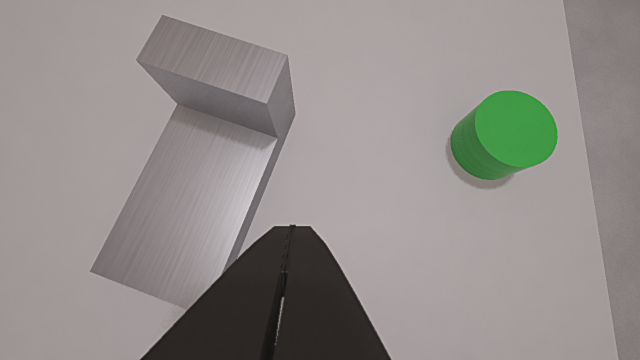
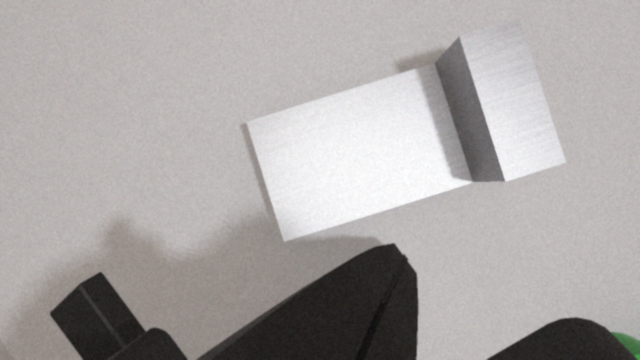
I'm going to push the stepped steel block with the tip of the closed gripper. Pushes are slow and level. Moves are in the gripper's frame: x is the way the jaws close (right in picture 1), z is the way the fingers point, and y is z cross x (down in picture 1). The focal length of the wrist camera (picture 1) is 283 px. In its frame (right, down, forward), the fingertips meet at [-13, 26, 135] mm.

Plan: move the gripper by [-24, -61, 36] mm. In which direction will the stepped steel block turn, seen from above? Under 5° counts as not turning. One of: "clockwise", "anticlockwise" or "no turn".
anticlockwise
